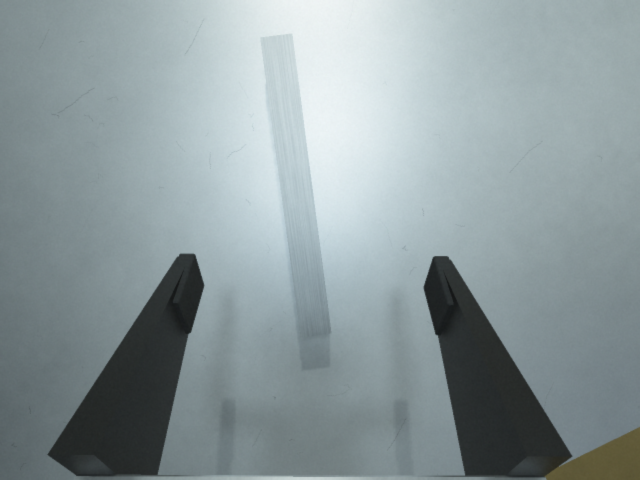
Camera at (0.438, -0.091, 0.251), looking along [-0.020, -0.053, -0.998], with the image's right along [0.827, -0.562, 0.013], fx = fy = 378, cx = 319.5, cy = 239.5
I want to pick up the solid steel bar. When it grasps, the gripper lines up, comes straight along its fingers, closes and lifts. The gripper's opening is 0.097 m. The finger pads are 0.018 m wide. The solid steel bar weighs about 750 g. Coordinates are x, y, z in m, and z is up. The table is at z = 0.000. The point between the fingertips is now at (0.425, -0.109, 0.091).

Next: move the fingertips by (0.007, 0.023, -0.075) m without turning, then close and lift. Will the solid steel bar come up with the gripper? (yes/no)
yes

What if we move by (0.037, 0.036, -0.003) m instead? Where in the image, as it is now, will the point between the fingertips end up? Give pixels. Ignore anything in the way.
(338, 152)

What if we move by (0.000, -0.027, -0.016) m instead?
(346, 312)
